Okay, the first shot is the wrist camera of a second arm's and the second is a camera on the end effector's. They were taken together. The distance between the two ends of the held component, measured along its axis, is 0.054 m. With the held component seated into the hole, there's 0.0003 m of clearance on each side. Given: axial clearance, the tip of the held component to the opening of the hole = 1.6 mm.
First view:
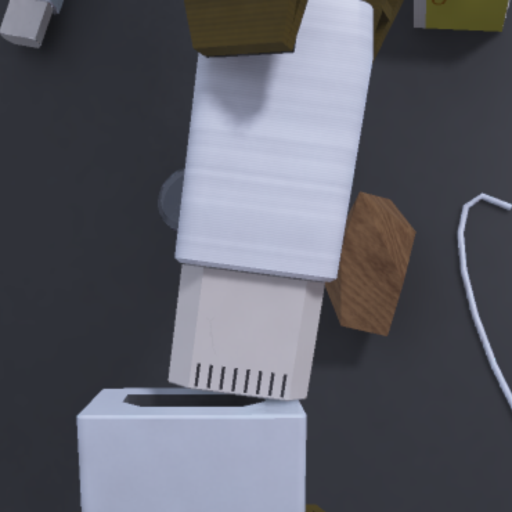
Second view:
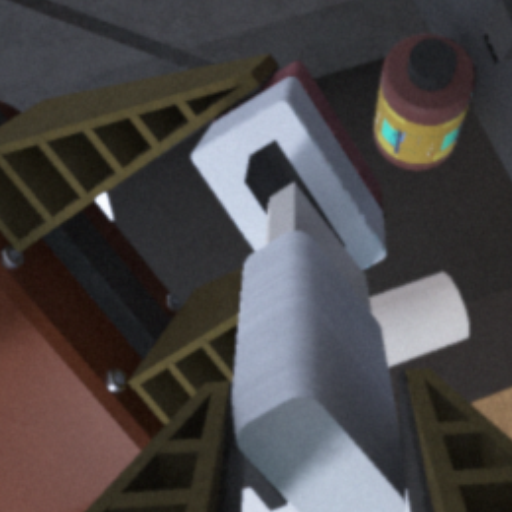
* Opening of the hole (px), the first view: (194, 400)
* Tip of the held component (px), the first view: (237, 389)
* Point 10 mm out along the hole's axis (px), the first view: (193, 335)
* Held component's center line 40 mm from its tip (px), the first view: (275, 114)
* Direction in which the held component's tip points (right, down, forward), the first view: [-0.13, 0.98, 0.18]
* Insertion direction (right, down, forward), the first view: [0.01, 0.98, 0.18]
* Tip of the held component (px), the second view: (311, 241)
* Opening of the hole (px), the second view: (290, 206)
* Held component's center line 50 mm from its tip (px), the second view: (322, 450)
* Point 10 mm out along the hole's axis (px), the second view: (285, 227)
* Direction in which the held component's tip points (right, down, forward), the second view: [-0.05, -0.41, 0.91]
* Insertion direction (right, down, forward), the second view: [0.03, -0.30, 0.95]
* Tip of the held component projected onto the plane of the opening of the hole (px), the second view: (311, 237)
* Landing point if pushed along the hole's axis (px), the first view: (237, 399)
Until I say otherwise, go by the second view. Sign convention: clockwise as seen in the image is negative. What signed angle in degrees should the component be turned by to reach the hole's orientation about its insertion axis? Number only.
-2
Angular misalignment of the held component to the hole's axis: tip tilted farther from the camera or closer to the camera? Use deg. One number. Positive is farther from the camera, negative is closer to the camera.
-6
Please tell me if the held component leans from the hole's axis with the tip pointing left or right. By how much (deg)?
Left, 6°
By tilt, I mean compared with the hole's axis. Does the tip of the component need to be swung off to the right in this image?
Yes.
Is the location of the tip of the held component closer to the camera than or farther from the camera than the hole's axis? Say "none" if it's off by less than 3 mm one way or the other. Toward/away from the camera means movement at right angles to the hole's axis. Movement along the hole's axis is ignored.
Farther
